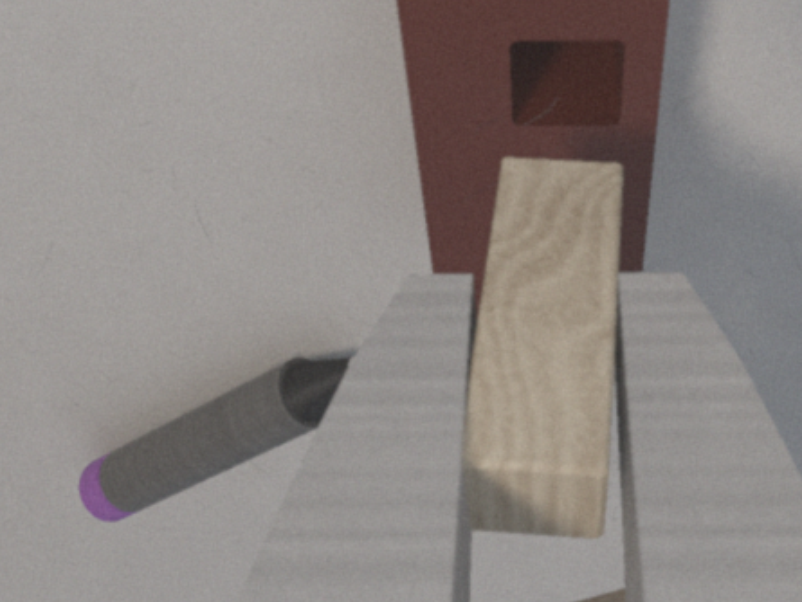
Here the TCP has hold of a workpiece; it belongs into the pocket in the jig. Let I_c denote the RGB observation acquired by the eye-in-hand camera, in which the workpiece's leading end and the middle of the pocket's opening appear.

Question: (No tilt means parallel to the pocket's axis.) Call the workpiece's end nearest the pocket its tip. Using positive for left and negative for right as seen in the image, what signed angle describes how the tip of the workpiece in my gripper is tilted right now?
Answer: -5°

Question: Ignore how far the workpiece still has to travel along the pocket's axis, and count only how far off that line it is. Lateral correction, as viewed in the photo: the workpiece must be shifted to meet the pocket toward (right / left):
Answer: Right

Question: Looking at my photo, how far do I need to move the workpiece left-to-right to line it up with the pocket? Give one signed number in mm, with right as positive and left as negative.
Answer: +1 mm
